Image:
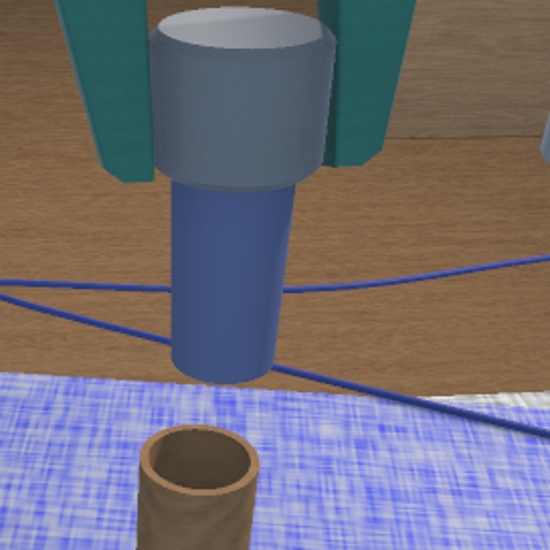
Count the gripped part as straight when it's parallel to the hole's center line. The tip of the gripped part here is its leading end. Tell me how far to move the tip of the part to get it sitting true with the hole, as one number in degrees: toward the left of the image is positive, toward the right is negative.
1.5°
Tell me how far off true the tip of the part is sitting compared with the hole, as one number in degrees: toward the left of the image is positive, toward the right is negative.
-1.5°
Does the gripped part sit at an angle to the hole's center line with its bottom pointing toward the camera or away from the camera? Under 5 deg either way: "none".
none
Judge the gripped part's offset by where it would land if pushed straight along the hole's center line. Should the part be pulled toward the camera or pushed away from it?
pushed
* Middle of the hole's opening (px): (199, 458)
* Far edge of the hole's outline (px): (202, 429)
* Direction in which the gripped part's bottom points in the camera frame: [0.00, 0.80, 0.59]
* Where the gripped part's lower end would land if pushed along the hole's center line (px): (212, 471)
